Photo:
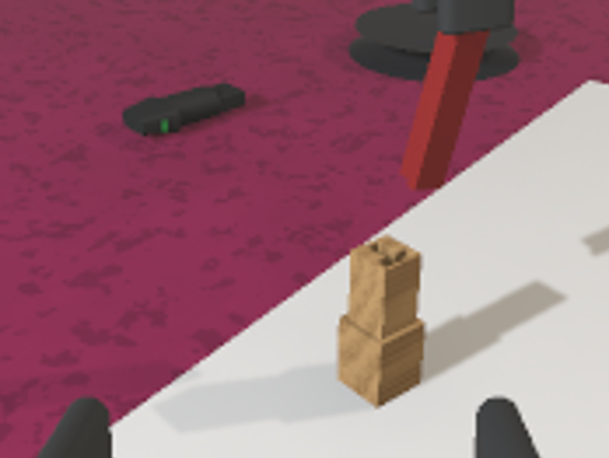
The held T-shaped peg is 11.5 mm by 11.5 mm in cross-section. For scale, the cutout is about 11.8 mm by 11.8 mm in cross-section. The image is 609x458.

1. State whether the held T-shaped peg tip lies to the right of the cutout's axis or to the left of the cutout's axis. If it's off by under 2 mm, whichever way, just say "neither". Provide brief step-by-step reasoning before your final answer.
Tip at (416, 181), cutout at (386, 252)
Gap along the axis ≈ 13.1 mm
Pushed straight in, it lands at (413, 219)
Its miss has a component of 24.6 px to the right
Scale that way ≈ 3.36 px/mm
Offset = 24.6 / 3.36 = 7.3 mm
=> Right
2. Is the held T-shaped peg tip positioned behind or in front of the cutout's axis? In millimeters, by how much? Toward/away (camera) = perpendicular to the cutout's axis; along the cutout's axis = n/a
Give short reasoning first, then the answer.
Tip at (416, 181), cutout at (386, 252)
Gap along the axis ≈ 13.1 mm
Pushed straight in, it lands at (413, 219)
Its miss has a component of 34.4 px away from the viewer
Scale that way ≈ 1.65 px/mm
Offset = 34.4 / 1.65 = 20.8 mm
=> 20.8 mm behind
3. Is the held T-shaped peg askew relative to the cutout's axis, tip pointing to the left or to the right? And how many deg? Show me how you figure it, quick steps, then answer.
Tip at (416, 181)
30 mm back along its center line: (443, 87)
If it were straight, that would be at (423, 86)
The difference has a component of 19.5 px to the right
At about 3.53 px/mm, that's 19.5 / 3.53 = 5.5 mm
Its top leans asin(5.5 / 30) = 11° that way, so its tip points to the left
=> 11° left
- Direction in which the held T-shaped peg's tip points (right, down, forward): [-0.21, 0.85, 0.48]
